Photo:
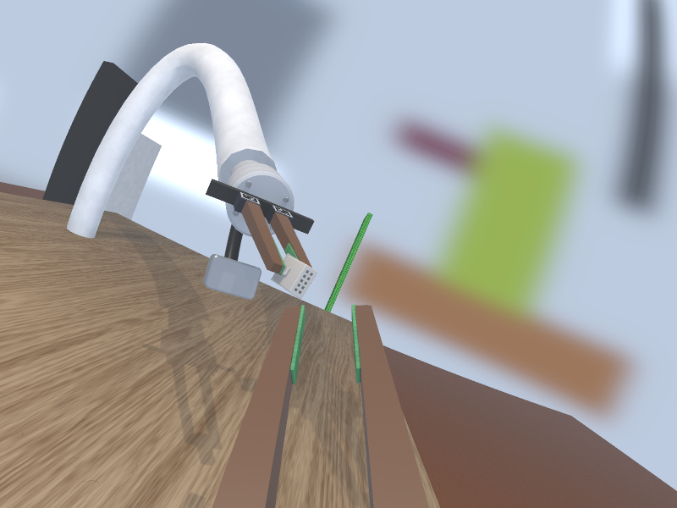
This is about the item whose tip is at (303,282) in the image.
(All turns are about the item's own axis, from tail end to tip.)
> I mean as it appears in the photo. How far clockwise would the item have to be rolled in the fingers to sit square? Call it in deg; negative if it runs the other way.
-13
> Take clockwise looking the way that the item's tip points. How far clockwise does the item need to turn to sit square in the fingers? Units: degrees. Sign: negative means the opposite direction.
13
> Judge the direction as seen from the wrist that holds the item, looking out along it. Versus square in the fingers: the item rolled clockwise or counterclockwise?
Counterclockwise
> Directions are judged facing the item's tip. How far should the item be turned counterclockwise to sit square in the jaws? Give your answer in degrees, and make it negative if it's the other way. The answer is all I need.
13
